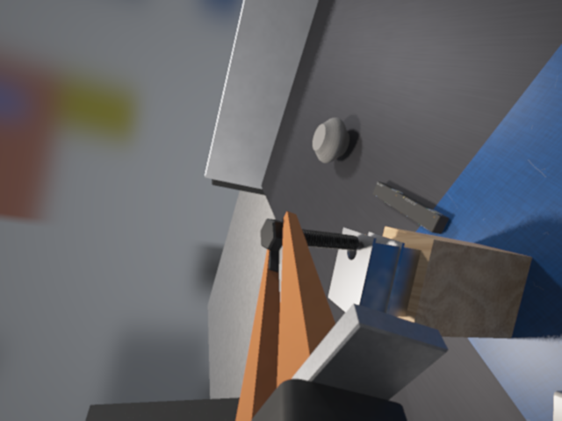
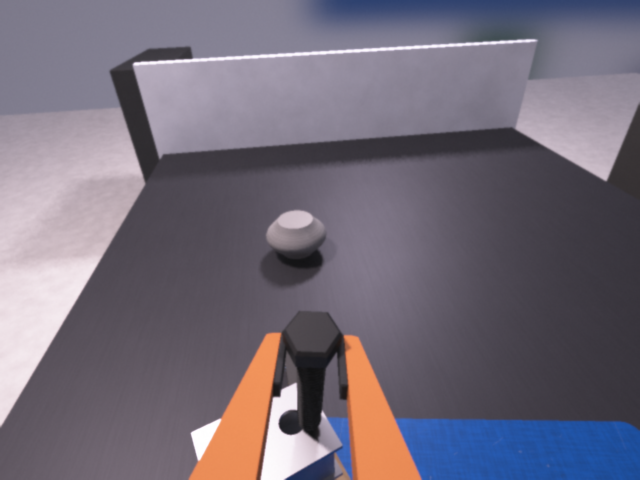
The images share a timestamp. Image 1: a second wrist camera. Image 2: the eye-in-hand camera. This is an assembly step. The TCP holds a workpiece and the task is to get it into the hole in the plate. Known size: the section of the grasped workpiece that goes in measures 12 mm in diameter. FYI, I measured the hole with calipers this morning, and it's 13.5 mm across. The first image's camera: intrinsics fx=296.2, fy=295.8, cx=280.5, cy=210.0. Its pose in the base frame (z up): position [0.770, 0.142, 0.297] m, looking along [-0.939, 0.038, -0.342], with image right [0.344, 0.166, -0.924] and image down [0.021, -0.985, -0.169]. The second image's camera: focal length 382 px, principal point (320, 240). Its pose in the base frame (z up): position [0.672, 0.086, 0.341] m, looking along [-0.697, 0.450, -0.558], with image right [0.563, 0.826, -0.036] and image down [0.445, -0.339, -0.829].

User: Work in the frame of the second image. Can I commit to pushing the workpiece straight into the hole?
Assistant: Not yet. Tilt the workpiece's tail end 3° left and 10° away from the camera, pivoting on its tip. Move the workpiece 8.7 mm left and 1.5 mm away from the camera. Then slide it straight in.
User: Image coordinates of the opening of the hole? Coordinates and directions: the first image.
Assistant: (351, 251)
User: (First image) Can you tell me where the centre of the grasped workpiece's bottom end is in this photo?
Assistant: (354, 242)
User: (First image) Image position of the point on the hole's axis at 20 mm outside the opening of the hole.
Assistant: (329, 248)
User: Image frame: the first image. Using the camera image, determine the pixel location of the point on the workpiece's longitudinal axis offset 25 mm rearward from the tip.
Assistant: (328, 240)
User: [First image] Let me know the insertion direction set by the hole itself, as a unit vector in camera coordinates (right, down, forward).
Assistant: [0.92, 0.17, 0.34]
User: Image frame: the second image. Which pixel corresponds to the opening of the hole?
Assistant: (291, 421)
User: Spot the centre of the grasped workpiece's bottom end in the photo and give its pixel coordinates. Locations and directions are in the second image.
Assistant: (309, 418)
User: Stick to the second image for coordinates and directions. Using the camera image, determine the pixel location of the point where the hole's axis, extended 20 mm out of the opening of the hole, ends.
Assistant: (288, 397)
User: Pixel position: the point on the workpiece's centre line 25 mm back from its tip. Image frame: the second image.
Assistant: (310, 395)
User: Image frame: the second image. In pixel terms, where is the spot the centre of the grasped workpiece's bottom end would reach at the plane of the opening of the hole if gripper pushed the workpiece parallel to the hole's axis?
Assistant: (309, 421)
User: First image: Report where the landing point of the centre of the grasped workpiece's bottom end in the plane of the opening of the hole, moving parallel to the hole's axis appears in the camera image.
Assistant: (357, 243)
